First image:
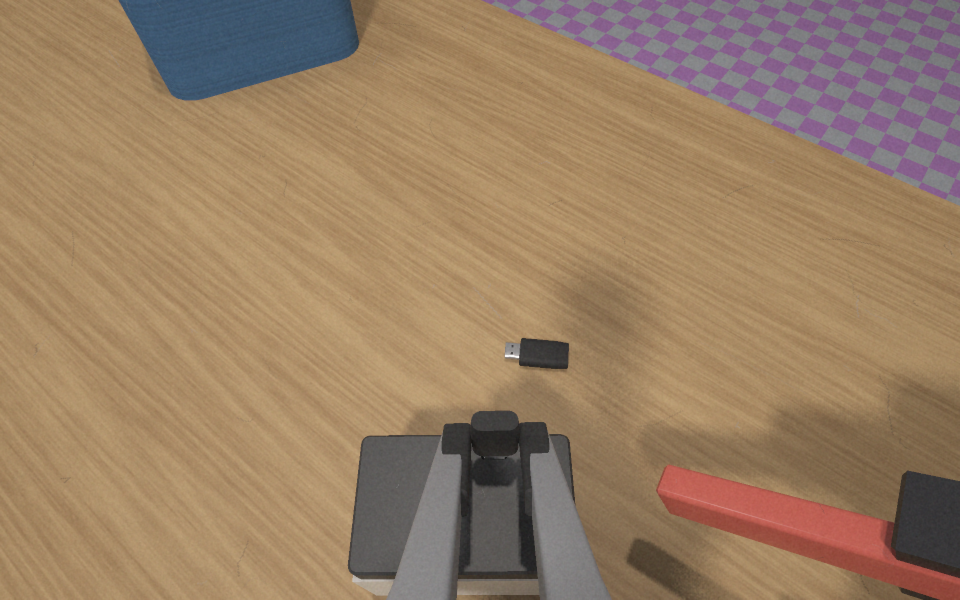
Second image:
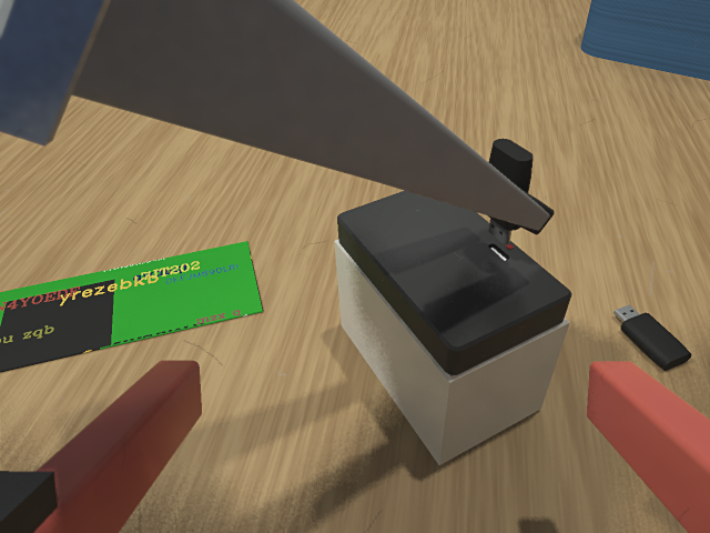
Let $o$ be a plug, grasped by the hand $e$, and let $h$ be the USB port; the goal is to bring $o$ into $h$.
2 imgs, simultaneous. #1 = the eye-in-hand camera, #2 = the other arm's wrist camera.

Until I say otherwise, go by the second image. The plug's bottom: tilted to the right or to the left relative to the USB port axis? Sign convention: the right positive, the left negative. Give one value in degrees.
+1
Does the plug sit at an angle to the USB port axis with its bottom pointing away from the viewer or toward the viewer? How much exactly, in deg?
toward, 1°
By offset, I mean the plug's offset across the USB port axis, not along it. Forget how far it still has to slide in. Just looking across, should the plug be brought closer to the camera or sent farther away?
farther away
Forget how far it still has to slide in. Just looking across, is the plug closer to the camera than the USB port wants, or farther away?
closer
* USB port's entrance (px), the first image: (494, 455)
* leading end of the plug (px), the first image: (495, 453)
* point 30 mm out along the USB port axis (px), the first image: (495, 423)
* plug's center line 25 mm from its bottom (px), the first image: (494, 426)
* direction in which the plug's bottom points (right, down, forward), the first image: [0.03, 0.53, 0.85]
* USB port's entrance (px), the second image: (498, 251)
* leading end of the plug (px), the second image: (499, 237)
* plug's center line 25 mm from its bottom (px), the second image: (510, 163)
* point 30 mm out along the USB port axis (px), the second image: (514, 167)
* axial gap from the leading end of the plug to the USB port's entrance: 6.7 mm
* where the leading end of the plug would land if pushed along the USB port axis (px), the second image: (496, 254)
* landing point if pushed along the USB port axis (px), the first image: (495, 460)
